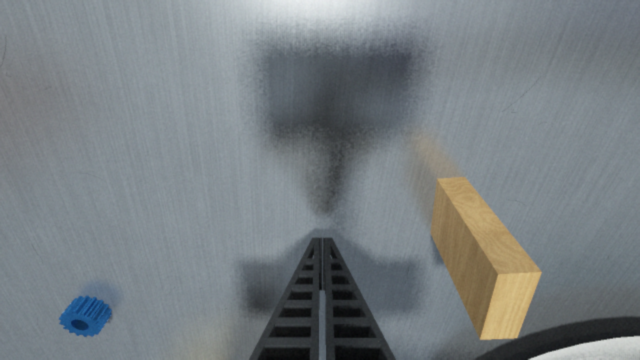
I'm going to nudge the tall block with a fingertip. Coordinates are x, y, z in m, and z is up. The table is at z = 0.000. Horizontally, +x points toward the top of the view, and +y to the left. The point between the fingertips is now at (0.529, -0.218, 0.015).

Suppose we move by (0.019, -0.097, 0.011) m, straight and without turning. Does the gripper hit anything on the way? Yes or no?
Yes
